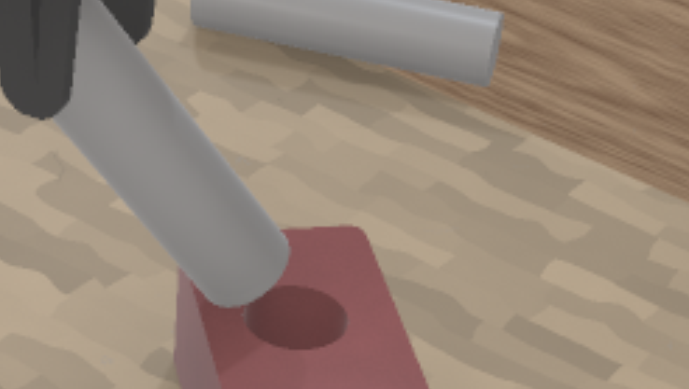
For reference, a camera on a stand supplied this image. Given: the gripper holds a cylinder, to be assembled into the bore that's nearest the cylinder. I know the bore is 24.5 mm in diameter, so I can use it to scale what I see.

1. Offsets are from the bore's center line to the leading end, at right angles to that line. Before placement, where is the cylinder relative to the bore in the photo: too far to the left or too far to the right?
It's too far to the left.
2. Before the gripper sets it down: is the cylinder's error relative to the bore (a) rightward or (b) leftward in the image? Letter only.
b
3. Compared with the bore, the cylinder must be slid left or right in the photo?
Right
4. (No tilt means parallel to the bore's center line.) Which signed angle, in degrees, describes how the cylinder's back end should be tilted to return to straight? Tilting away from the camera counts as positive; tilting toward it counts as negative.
+15°
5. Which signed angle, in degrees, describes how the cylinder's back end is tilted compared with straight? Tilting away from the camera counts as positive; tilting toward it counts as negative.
-15°
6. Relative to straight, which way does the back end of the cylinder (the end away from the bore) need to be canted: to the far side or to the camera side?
Far side
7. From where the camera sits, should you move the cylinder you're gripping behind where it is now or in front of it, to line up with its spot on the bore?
In front
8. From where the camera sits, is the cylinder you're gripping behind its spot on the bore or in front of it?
Behind
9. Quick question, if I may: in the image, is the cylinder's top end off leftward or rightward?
It is off 31° leftward.
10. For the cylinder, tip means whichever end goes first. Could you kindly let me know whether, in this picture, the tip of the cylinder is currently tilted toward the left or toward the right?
The tip is tilted toward the right.
